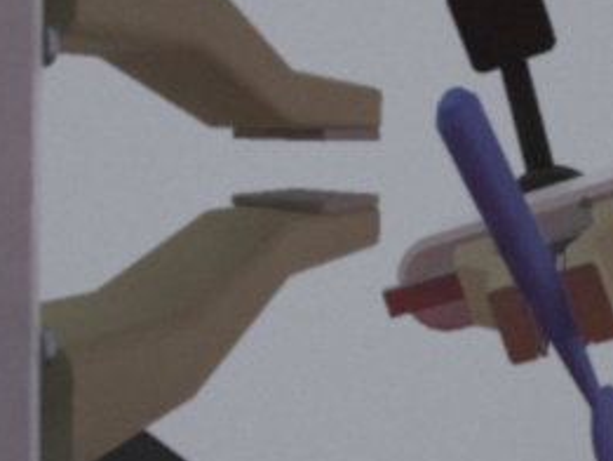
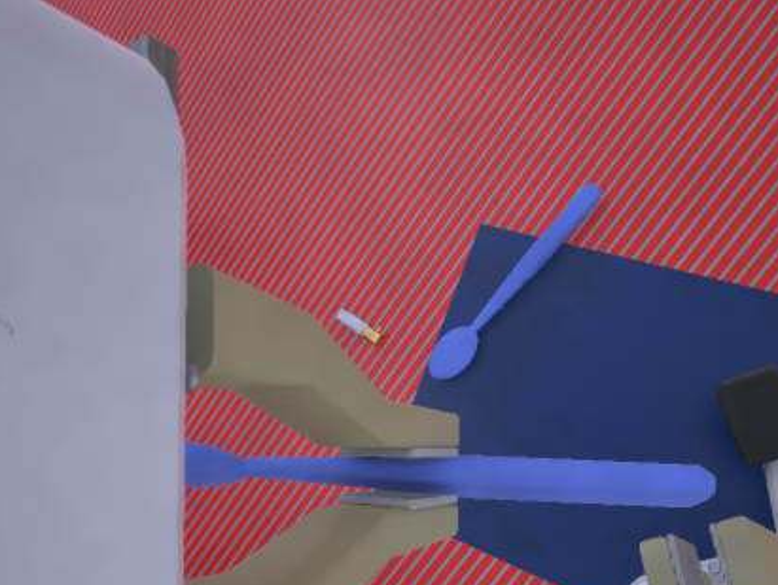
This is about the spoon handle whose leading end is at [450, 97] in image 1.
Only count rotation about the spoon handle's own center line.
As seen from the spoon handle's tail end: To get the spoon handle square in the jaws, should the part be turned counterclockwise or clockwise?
clockwise
